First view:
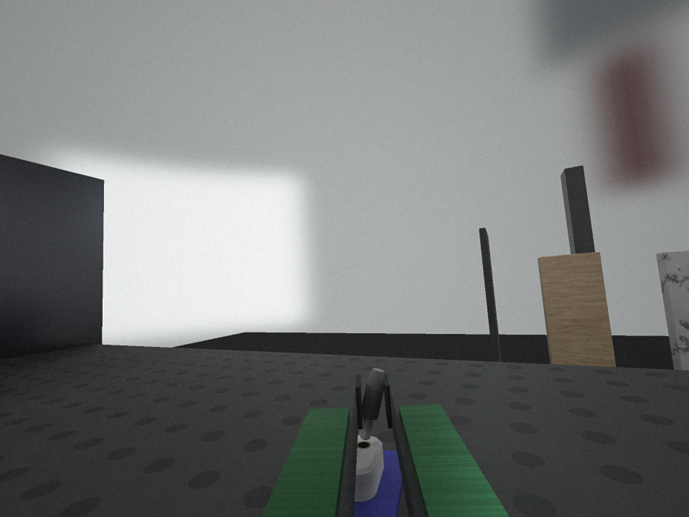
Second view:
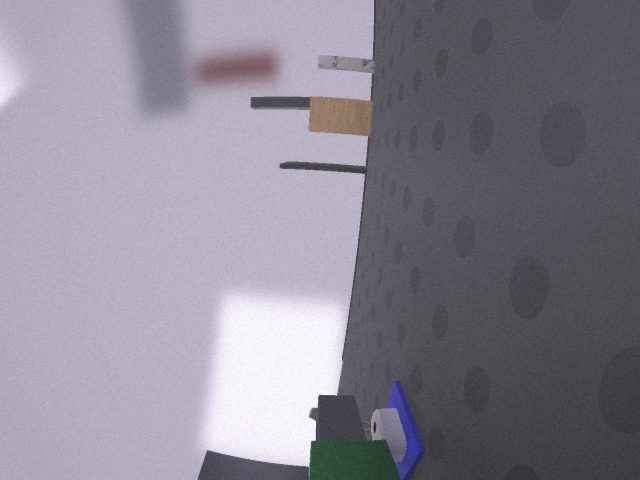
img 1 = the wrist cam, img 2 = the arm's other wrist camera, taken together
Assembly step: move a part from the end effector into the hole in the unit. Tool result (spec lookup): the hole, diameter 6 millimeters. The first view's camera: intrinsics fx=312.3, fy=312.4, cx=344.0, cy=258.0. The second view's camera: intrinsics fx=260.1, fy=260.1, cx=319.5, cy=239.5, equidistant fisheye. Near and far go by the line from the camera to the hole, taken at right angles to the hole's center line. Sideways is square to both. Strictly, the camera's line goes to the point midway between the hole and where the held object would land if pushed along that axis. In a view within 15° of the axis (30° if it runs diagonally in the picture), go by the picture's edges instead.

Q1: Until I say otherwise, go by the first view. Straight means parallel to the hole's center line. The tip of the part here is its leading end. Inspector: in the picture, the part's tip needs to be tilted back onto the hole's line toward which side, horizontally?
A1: Right
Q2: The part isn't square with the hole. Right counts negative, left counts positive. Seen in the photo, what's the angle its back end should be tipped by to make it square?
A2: 16.2°
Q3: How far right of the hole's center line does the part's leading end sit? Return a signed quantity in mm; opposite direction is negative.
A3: 0.6
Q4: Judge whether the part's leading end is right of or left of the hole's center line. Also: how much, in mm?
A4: right, 0.6 mm
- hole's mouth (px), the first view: (363, 445)
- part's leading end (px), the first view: (364, 438)
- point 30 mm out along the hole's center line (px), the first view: (359, 383)
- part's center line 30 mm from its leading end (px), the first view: (376, 377)
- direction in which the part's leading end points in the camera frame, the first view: [-0.22, 0.97, -0.09]
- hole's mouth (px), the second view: (374, 427)
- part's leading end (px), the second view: (369, 426)
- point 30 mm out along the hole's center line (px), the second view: (320, 427)
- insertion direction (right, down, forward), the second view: [1.00, 0.07, -0.01]
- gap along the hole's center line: 3.3 mm
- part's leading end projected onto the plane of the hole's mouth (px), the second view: (374, 426)
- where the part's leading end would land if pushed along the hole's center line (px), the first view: (364, 445)
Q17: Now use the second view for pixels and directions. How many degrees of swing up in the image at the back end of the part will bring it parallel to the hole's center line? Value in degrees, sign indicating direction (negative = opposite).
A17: -13.0
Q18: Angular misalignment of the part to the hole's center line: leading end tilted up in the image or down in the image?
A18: down
